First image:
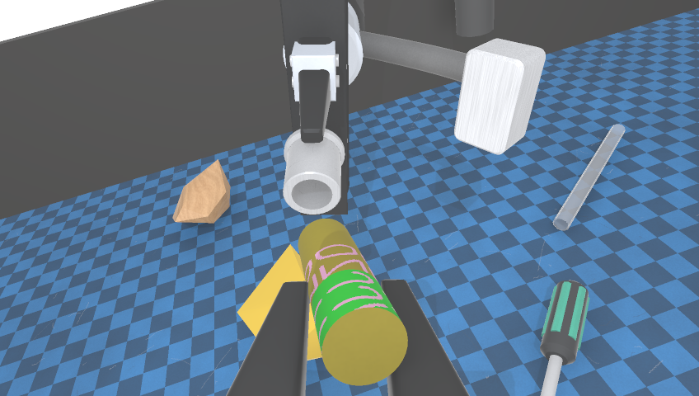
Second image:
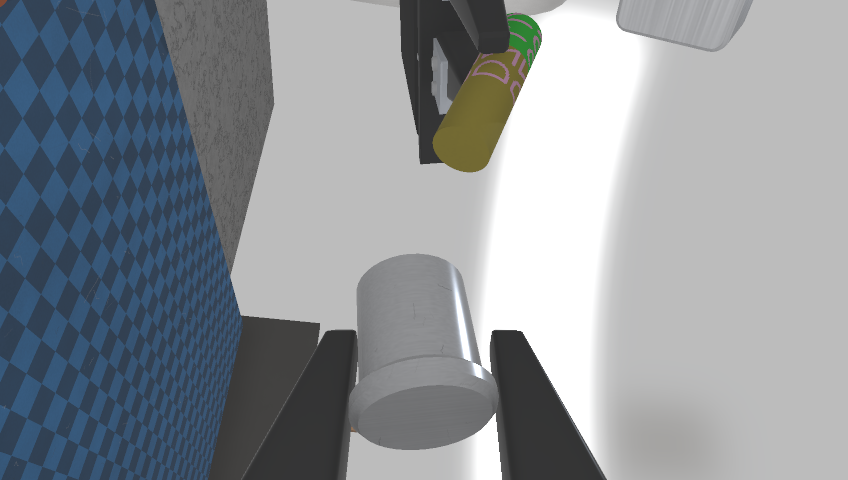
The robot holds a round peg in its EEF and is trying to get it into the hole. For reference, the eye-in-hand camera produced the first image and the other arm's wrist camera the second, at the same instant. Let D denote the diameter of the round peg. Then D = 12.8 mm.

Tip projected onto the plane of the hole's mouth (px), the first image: (326, 160)
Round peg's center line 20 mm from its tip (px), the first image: (338, 279)
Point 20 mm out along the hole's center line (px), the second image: (401, 212)
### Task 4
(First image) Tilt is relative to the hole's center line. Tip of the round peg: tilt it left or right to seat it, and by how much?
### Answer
Right by 7.7°
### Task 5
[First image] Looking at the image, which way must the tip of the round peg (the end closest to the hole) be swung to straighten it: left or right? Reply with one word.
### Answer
right
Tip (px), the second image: (460, 150)
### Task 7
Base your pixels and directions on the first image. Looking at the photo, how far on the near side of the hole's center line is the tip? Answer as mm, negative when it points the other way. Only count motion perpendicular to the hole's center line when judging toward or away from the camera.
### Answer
+14
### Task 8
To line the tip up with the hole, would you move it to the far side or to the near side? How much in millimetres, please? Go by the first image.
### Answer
14 mm to the far side
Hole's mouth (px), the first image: (312, 194)
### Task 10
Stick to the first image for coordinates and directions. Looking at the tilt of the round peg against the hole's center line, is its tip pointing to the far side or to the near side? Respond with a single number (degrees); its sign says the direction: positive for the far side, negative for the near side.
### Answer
+29.3
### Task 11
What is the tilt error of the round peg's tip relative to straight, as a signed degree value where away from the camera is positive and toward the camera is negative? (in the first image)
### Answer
+29.3°
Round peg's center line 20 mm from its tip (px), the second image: (489, 92)
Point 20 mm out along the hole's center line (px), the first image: (309, 242)
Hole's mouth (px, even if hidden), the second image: (410, 289)
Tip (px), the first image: (324, 243)
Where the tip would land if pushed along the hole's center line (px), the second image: (491, 262)
